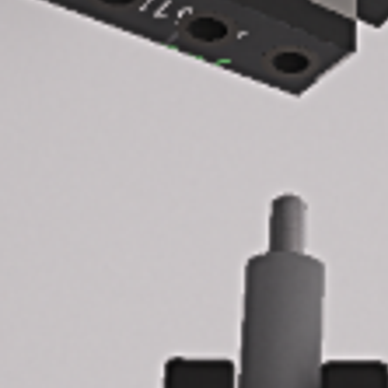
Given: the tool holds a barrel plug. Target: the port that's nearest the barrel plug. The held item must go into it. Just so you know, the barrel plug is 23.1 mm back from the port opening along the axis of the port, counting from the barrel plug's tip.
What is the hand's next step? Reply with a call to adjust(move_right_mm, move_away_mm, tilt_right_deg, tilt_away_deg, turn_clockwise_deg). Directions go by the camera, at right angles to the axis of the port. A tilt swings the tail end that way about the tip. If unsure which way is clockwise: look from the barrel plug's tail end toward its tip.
adjust(-0.1, -1.2, 2, 0, 0)
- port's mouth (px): (290, 62)
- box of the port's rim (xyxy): [271, 51, 309, 73]
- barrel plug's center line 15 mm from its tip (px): (284, 292)
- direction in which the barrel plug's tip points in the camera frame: [0.04, -0.95, 0.30]
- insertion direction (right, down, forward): [0.01, -0.96, 0.29]
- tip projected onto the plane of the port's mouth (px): (291, 66)
